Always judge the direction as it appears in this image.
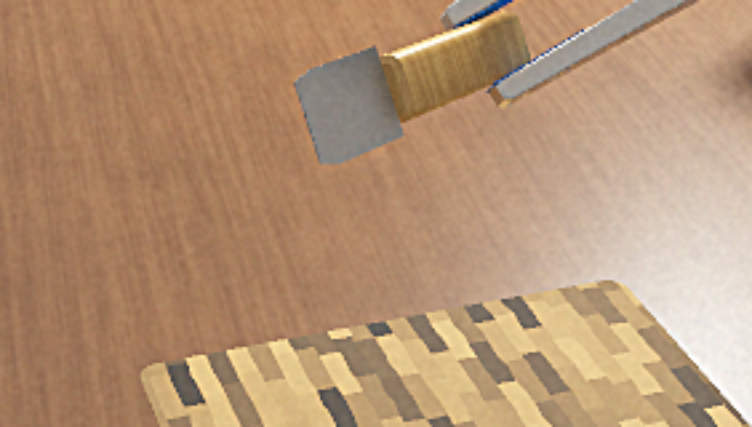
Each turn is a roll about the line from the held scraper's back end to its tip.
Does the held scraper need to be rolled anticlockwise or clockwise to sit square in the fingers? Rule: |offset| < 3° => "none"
anticlockwise
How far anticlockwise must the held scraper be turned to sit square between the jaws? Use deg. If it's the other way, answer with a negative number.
+19.8
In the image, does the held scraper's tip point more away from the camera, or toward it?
toward
